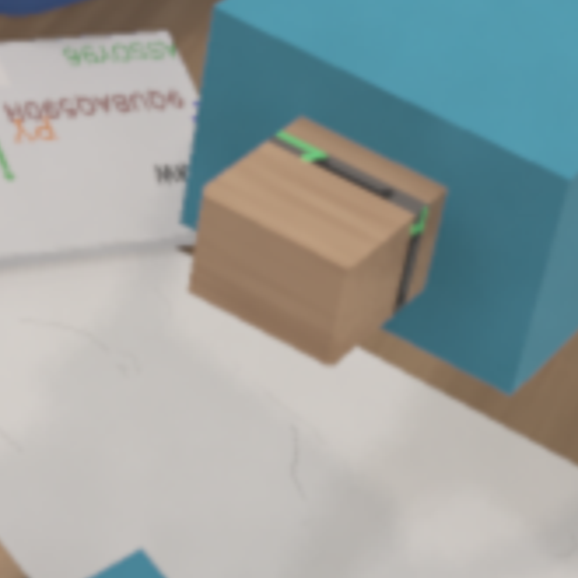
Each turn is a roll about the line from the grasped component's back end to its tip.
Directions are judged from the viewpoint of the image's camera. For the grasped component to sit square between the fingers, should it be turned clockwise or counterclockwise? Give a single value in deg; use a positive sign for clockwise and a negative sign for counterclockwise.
22

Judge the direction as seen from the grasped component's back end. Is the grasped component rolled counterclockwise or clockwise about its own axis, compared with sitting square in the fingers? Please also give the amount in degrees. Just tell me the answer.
clockwise, 22°
